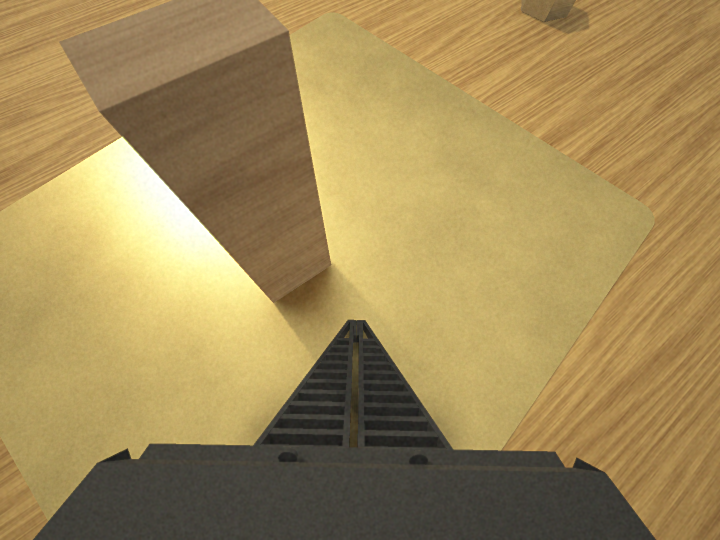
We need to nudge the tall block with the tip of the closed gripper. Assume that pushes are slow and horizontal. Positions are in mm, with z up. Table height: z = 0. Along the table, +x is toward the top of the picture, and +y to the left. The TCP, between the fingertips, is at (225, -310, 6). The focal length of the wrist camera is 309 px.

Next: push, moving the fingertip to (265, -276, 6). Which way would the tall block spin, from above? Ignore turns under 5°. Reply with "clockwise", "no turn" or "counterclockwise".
counterclockwise

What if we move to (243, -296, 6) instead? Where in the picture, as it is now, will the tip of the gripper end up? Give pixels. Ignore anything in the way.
(330, 289)
